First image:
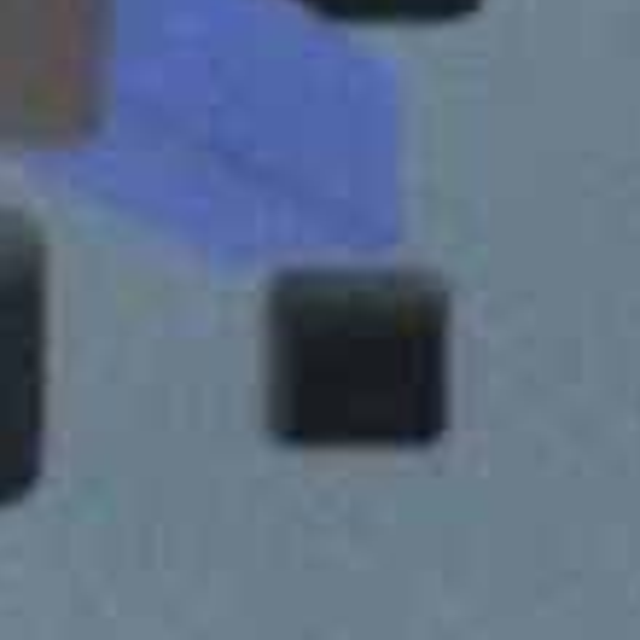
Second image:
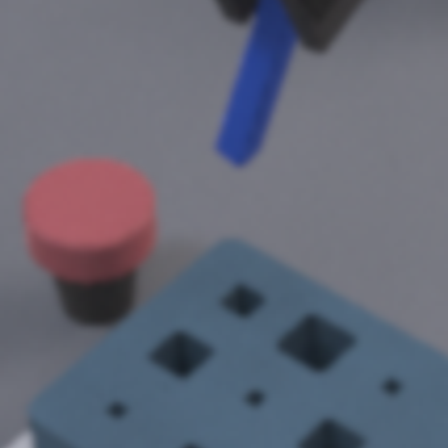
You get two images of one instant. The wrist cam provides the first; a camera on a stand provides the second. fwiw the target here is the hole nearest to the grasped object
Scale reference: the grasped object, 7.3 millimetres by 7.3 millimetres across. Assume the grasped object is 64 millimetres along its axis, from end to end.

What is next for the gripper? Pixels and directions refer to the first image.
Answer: Tilt the grasped object's rear end 16° to the right, pivoting on its lower end. Then push it straight in.
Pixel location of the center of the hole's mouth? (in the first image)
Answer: [356, 356]
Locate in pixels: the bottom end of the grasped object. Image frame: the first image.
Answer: [307, 163]
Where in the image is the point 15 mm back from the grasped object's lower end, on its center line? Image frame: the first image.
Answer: [162, 85]
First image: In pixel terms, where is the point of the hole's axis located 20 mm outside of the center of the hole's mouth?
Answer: [336, 276]
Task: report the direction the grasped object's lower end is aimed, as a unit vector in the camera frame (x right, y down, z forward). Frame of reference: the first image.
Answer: [0.40, 0.14, 0.91]
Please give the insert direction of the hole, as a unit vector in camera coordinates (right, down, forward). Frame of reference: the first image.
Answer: [0.12, 0.15, 0.98]
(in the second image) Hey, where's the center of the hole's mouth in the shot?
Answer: [242, 300]
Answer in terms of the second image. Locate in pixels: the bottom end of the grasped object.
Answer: [237, 149]
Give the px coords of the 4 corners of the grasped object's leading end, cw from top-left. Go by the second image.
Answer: [212, 148], [234, 129], [261, 150], [239, 170]
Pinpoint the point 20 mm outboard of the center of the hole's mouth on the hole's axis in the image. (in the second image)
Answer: [240, 234]
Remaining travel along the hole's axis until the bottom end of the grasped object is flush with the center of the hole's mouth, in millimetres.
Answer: 44 mm
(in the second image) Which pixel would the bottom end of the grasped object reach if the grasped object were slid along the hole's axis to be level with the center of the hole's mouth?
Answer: [243, 300]
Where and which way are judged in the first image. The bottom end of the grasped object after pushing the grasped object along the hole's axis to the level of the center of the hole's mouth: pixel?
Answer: [355, 358]
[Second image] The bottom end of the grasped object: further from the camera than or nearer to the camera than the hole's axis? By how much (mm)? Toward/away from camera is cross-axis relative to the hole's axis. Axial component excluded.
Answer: 0 mm
